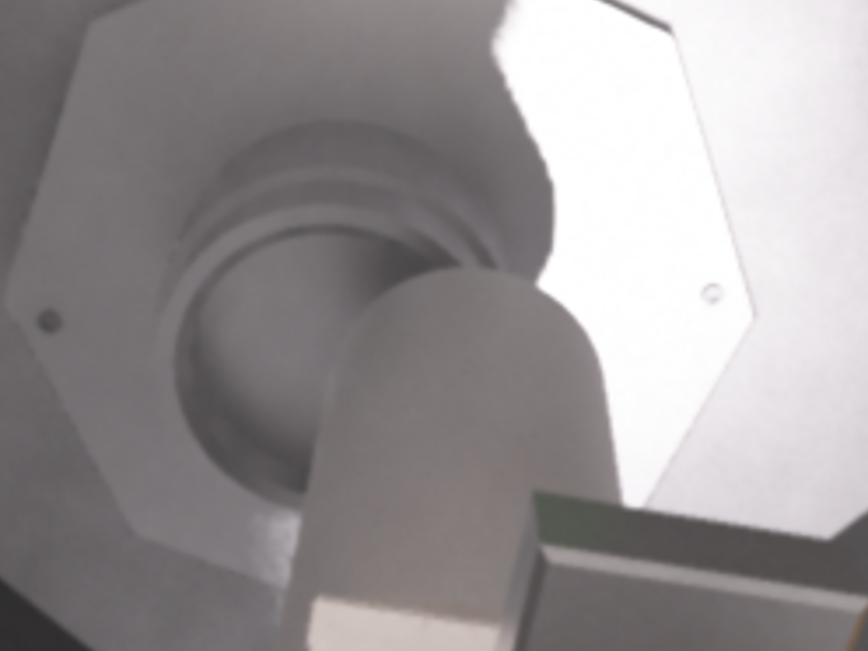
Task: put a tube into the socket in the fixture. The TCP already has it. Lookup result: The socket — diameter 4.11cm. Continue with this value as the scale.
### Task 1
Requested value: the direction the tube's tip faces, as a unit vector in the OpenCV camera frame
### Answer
[0.03, -0.55, 0.84]
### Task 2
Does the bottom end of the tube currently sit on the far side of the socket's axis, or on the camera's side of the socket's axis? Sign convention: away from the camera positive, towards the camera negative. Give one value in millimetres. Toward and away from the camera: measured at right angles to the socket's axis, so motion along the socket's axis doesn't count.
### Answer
-1.3
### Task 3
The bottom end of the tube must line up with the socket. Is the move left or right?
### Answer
Left
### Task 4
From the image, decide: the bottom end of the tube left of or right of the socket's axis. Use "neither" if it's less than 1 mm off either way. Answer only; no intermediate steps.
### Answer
Right
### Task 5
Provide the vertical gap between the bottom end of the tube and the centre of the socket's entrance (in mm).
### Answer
8.6 mm
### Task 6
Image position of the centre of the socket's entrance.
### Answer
[330, 377]
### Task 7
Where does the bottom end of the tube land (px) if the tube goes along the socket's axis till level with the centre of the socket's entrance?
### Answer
[466, 375]
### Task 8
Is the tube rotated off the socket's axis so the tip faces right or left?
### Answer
Right
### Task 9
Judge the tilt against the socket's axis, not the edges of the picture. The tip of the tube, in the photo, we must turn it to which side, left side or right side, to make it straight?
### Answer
left
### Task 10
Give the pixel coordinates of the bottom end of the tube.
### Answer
[467, 400]
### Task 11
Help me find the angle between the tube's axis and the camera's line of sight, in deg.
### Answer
25.3 degrees
